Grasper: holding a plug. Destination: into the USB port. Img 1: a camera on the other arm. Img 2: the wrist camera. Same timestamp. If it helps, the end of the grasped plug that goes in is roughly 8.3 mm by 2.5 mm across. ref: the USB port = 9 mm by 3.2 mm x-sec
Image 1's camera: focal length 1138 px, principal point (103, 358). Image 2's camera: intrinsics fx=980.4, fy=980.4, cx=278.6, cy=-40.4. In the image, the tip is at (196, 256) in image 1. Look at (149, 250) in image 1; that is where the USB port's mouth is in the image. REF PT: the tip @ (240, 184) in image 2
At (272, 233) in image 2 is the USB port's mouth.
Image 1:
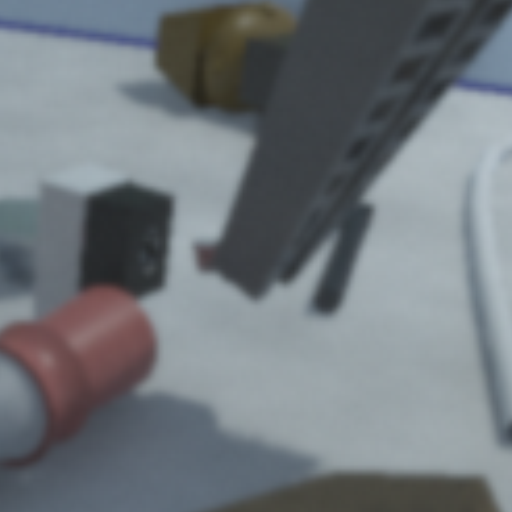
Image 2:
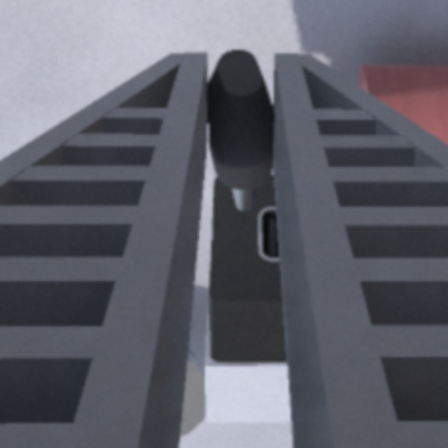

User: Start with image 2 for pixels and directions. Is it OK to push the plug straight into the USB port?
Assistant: No. Tilt the plug's back end 14.1° away from the camera, pivoting on its tip. Roll it 13.5° clockwise, as seen from its back end. Shift the plug 4.5 mm right. Then slide it straight in.
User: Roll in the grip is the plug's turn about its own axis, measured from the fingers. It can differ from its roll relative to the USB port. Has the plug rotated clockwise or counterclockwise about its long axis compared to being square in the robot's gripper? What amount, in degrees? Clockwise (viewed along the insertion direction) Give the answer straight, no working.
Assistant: counterclockwise, 13.6°
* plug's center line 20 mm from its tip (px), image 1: (277, 260)
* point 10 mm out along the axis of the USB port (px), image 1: (187, 263)
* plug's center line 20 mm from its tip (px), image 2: (240, 93)
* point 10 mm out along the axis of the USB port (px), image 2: (274, 180)
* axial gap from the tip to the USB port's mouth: 9.4 mm
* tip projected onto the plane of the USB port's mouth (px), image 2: (240, 234)
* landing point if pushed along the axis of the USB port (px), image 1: (161, 245)
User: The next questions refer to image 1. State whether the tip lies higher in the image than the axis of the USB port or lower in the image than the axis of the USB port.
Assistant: higher
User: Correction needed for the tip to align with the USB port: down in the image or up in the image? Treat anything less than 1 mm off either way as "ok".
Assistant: down
